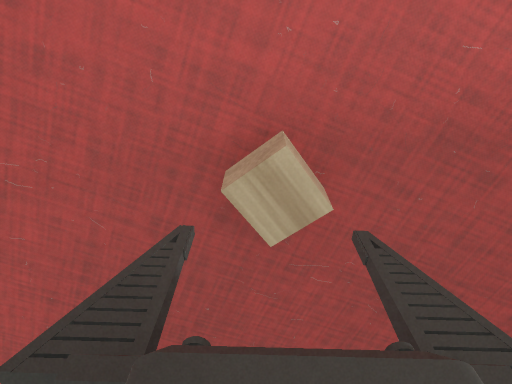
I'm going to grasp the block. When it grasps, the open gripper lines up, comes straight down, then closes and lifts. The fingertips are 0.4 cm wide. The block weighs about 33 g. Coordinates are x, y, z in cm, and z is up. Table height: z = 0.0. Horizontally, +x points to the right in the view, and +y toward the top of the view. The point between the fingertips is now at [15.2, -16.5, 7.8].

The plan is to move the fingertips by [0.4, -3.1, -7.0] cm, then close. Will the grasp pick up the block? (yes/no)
no

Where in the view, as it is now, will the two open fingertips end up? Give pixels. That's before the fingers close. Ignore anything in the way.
[225, 208] and [320, 211]

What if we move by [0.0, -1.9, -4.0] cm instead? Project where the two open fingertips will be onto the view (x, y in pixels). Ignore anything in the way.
[211, 217] and [326, 221]

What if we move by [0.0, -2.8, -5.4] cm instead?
[216, 218] and [319, 221]
